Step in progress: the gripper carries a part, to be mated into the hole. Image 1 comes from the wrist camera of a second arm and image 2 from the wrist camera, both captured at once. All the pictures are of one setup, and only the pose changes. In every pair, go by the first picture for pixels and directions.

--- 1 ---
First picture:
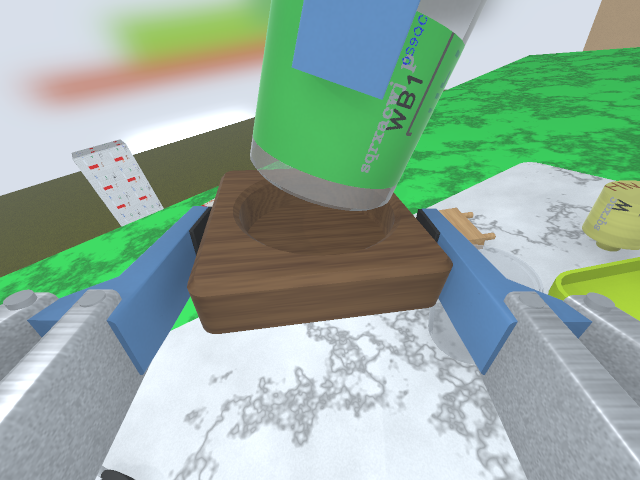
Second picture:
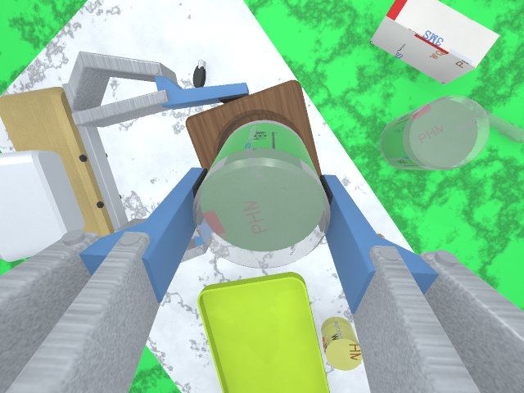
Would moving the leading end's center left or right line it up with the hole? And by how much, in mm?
left, 1.2 mm
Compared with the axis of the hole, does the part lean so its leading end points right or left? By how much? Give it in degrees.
left, 15 degrees
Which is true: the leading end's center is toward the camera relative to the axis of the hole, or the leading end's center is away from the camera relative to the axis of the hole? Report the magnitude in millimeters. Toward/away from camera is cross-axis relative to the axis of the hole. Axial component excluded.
away, 4.2 mm
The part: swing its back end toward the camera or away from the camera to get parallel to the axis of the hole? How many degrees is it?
toward, 2 degrees

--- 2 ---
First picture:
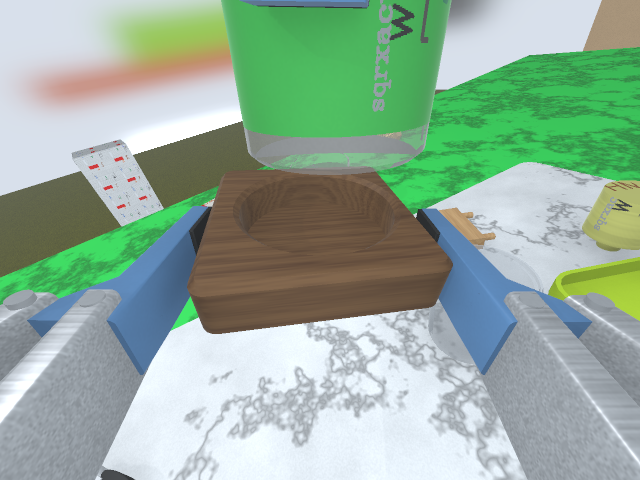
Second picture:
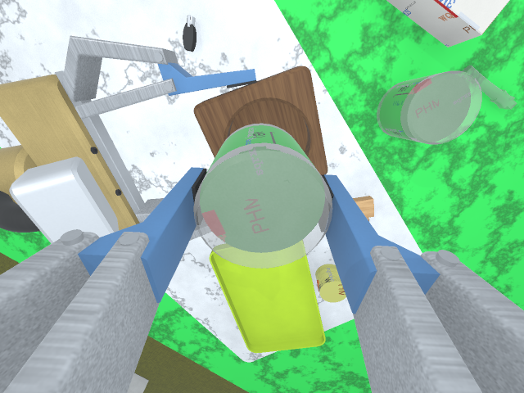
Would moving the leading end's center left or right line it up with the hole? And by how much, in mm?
left, 5.1 mm
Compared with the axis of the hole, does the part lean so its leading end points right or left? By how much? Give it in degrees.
right, 4 degrees
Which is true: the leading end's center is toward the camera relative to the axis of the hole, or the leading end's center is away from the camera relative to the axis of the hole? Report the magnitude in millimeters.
toward, 5.5 mm
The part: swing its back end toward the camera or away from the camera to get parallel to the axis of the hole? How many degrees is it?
toward, 4 degrees
